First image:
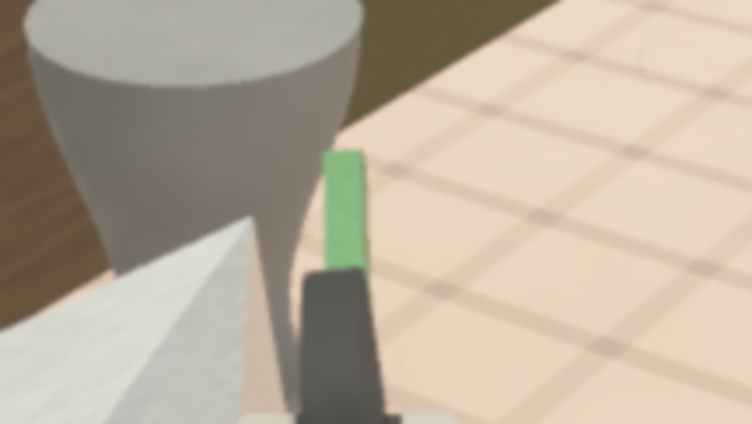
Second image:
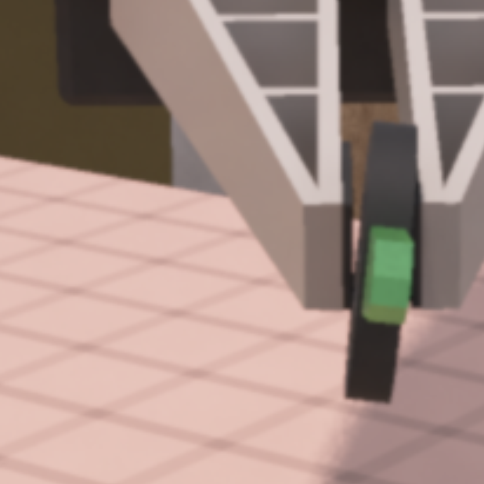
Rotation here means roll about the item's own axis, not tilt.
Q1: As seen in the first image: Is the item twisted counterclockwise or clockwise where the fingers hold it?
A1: Counterclockwise
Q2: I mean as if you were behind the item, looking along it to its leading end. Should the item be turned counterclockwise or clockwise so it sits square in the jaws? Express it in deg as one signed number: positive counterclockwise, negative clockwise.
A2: -7
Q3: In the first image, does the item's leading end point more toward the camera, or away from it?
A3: Away
